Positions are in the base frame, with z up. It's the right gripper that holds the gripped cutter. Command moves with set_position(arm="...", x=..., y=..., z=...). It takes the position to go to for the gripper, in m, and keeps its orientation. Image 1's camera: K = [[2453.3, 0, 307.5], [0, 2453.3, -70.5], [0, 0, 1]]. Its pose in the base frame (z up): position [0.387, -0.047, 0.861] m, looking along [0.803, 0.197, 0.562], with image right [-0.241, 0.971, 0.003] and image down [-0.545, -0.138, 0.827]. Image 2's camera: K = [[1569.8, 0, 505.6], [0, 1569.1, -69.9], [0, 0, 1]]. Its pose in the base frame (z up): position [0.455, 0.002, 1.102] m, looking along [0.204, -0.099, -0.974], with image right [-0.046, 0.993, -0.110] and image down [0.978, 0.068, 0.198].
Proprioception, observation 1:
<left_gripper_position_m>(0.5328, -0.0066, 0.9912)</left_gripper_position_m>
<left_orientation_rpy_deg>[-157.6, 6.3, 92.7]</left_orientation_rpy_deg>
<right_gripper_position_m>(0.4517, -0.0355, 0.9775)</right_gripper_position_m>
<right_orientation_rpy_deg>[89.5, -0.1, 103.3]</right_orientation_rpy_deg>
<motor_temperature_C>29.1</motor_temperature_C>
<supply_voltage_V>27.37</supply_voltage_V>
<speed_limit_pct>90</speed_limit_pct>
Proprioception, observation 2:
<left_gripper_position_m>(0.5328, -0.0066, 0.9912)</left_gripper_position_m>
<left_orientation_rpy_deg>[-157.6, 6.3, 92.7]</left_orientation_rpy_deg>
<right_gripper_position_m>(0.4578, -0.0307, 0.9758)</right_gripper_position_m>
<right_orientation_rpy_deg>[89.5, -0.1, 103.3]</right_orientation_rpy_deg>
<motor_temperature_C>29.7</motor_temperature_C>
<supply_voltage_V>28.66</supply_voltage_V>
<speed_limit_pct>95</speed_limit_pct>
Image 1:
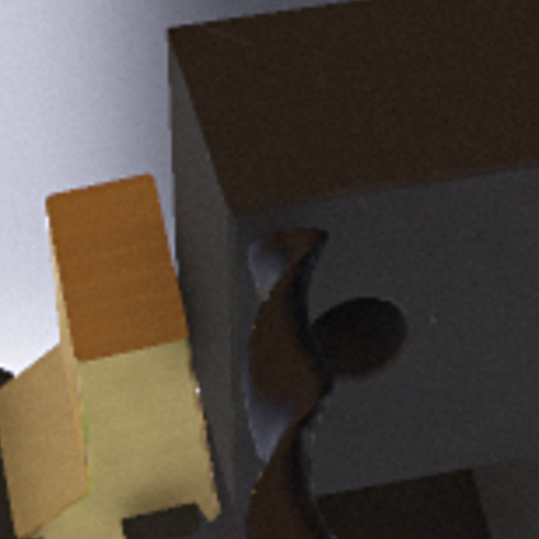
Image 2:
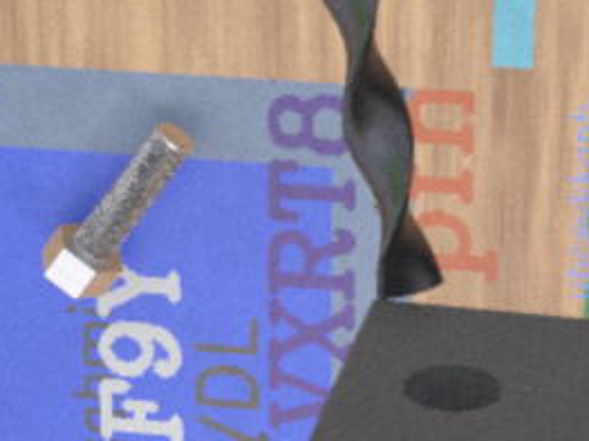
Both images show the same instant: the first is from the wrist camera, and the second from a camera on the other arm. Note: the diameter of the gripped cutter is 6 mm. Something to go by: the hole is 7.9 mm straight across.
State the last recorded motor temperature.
29.7 C

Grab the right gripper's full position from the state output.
(0.4578, -0.0307, 0.9758)

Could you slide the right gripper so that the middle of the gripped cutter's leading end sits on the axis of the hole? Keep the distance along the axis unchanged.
set_position(arm="right", x=0.4578, y=-0.0251, z=0.9881)

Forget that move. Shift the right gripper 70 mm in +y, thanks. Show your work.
Now at (0.4578, -0.0307, 0.9758)
Move by (0.0000, 0.0700, 0.0000)
x: 0.4578 + 0.0000 = 0.4578
y: -0.0307 + 0.0700 = 0.0393
z: 0.9758 + 0.0000 = 0.9758
Answer: set_position(arm="right", x=0.4578, y=0.0393, z=0.9758)
